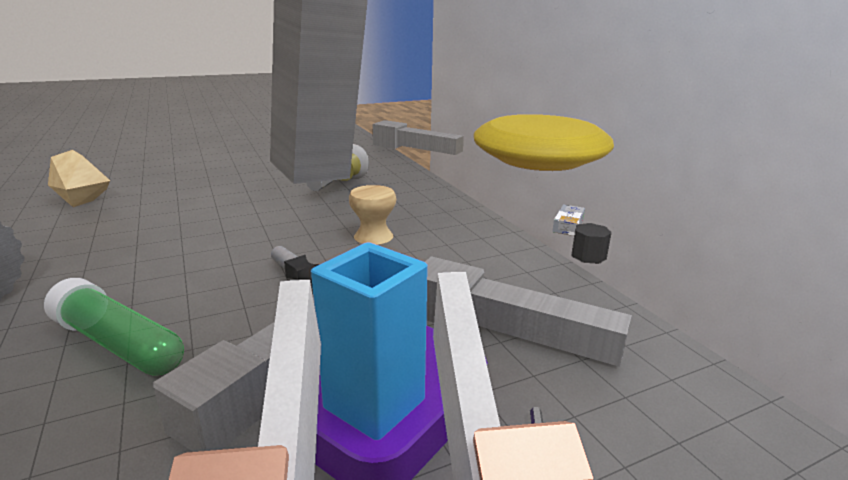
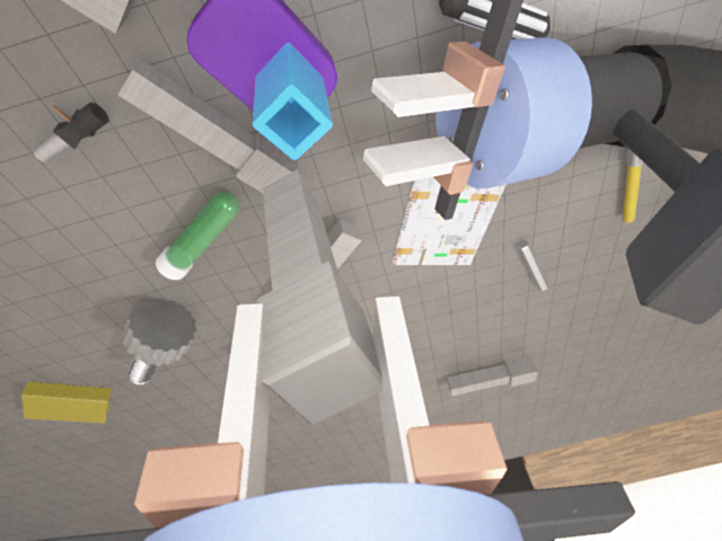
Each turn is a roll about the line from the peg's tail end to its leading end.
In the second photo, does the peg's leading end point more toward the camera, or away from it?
away

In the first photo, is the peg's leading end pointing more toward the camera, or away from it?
away

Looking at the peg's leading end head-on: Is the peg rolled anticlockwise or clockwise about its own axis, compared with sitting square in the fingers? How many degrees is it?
27° clockwise

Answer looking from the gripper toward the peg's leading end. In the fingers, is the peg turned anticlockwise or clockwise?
anticlockwise
